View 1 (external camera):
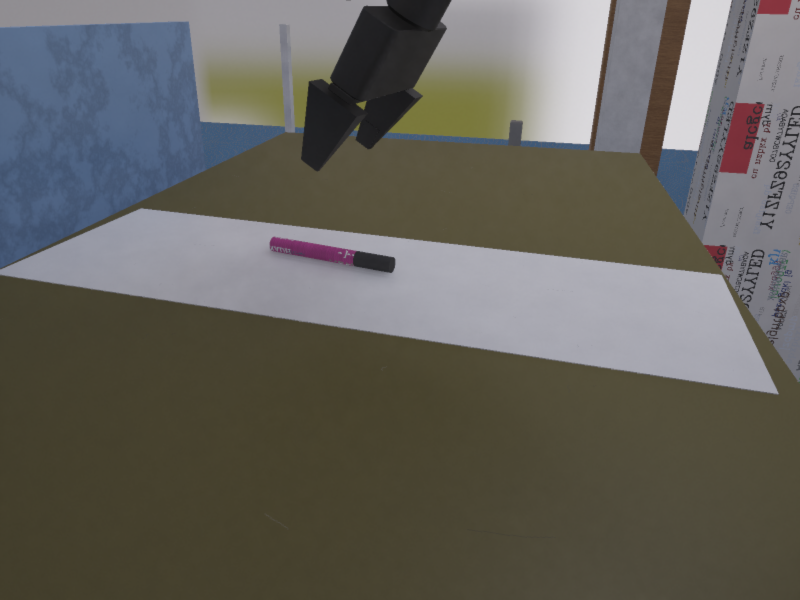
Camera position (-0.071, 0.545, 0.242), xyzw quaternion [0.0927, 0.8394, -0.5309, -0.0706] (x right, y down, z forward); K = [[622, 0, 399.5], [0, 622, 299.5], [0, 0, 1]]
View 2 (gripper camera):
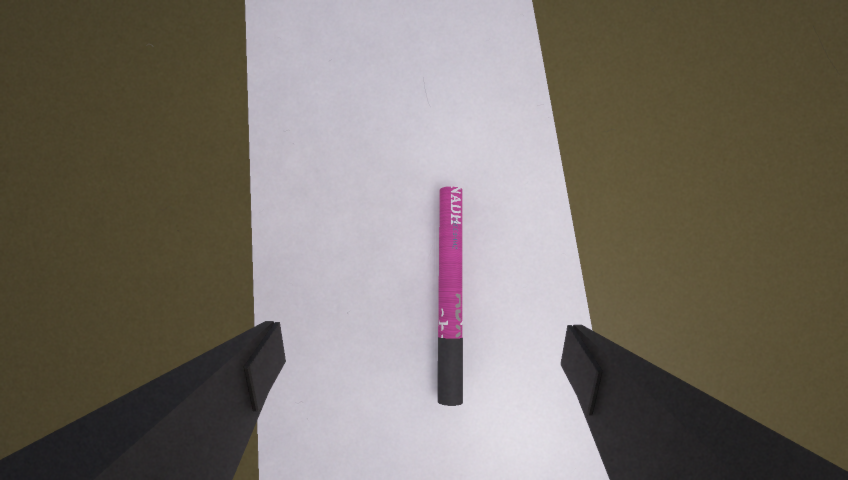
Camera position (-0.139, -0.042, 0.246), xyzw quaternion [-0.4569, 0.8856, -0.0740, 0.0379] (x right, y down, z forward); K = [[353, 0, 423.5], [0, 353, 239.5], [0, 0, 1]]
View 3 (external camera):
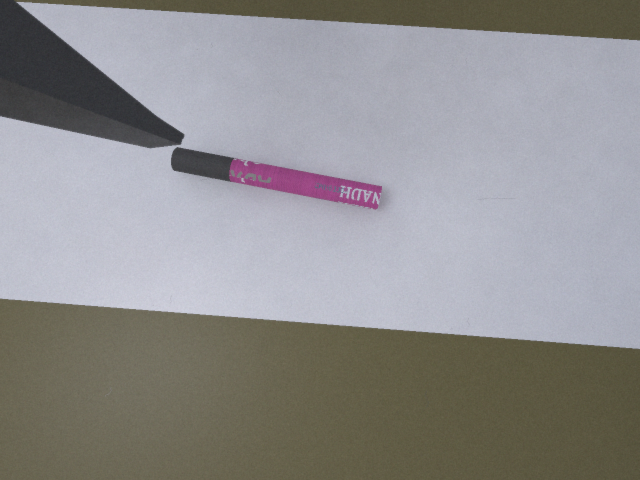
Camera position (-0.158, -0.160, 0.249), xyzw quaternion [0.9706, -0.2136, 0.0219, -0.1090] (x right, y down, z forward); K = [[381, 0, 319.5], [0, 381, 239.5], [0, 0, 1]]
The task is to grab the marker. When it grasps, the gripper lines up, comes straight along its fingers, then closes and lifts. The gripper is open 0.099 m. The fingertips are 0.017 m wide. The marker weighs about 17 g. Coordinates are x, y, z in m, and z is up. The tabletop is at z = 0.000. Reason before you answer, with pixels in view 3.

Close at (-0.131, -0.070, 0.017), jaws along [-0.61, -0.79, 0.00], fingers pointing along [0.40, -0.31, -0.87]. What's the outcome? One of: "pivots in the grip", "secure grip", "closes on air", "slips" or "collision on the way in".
Open fingertips: (282, 250) and (318, 110)
Their height above the table: 0.017 m
Way in: clear.
The fingers overlap it by 0.003 m from their tips.
They meet a corner or a slope.
That's too steep for friction to hold.
Answer: slips
